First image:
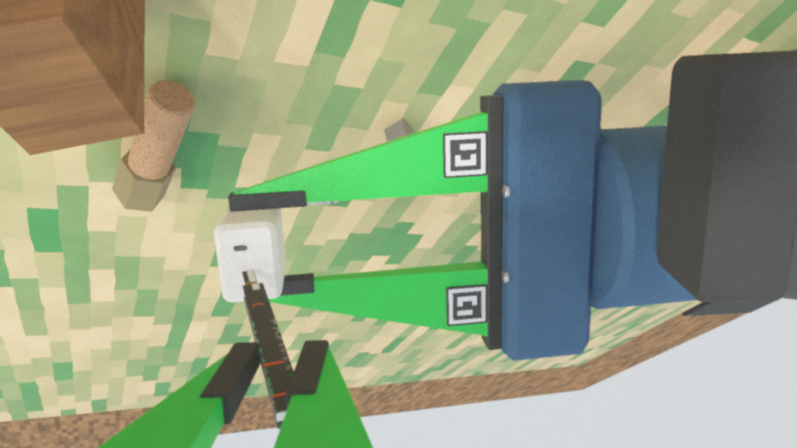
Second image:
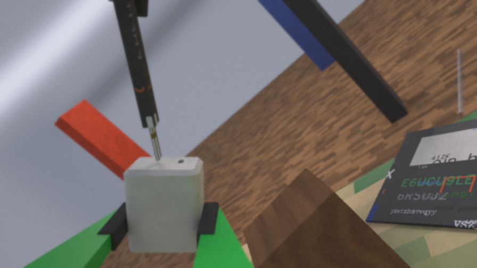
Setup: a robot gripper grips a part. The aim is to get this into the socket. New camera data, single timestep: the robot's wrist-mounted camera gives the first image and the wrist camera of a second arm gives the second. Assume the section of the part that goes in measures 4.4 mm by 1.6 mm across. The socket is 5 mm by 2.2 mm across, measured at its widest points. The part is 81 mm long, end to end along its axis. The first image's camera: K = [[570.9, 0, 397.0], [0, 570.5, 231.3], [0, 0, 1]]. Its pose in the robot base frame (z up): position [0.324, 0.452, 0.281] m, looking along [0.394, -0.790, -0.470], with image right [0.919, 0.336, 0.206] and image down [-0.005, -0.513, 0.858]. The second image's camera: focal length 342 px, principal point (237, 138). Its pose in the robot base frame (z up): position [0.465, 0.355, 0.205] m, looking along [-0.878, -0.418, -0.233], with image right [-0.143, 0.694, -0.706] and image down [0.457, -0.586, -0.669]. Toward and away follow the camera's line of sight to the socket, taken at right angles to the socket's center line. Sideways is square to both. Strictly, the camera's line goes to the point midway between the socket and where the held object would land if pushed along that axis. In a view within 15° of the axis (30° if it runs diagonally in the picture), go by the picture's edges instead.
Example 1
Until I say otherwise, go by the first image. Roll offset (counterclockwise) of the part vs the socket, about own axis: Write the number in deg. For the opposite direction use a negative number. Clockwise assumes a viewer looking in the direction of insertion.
-1

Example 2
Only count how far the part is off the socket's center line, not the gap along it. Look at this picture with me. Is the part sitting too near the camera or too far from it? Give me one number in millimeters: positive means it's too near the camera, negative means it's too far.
-6.8 mm

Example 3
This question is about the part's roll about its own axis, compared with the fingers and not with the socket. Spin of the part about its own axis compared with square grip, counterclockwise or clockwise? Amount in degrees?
Clockwise, 2°

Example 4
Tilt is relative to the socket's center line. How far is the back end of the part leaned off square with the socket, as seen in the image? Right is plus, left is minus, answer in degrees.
14°

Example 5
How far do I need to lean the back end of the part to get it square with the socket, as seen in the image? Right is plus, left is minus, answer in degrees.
-14°

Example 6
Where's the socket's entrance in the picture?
(240, 248)

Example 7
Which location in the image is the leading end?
(247, 272)

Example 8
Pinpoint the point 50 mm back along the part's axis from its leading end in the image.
(270, 346)

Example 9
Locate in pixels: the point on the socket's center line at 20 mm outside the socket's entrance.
(232, 266)

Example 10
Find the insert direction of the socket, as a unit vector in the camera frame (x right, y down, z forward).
[-0.14, -0.26, 0.95]

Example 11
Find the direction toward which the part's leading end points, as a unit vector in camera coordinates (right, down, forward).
[-0.35, -0.33, 0.88]

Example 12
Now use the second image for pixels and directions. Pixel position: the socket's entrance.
(181, 161)

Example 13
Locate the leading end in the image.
(158, 158)

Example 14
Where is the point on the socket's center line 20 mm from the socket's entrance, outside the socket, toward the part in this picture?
(179, 112)

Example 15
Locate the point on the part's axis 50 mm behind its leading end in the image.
(129, 28)

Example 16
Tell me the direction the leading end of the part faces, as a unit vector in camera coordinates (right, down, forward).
[0.10, 0.90, 0.43]

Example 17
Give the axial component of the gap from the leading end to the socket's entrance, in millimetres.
1.8 mm

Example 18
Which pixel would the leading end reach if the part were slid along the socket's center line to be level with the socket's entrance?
(159, 162)

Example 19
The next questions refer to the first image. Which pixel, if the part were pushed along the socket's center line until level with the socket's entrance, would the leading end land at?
(248, 270)

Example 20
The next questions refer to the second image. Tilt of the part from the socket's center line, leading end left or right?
Right

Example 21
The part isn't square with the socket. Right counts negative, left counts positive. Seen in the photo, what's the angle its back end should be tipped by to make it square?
-8°
